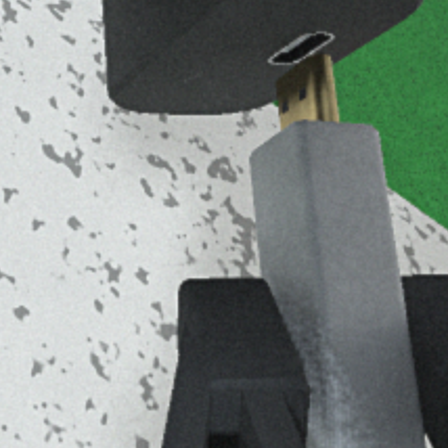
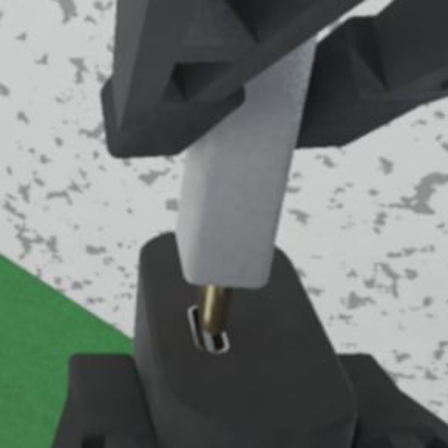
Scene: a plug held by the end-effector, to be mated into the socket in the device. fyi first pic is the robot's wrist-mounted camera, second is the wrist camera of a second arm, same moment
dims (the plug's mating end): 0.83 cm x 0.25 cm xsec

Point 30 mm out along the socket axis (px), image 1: [342, 381]
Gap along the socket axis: 1.9 mm
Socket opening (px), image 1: [300, 48]
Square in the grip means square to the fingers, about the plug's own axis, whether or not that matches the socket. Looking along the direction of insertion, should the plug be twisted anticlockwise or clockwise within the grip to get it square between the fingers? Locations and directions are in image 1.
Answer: anticlockwise
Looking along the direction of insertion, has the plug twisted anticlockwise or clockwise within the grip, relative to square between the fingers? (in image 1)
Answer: clockwise
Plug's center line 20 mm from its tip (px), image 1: [328, 282]
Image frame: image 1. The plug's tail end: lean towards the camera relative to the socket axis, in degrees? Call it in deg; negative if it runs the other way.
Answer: 4.1
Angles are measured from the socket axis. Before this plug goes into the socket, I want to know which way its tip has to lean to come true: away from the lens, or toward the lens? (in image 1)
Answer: Toward the lens
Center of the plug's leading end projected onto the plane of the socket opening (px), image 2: [207, 327]
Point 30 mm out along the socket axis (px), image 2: [236, 66]
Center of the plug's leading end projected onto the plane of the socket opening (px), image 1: [299, 49]
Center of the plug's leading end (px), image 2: [209, 312]
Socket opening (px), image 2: [207, 328]
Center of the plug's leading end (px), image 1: [301, 68]
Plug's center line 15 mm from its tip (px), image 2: [229, 193]
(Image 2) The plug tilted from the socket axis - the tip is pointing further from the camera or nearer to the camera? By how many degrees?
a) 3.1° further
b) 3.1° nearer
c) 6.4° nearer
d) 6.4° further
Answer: a
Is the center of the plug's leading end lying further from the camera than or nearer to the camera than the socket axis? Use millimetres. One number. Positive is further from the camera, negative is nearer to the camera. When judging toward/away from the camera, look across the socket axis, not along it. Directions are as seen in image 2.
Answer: 0.2
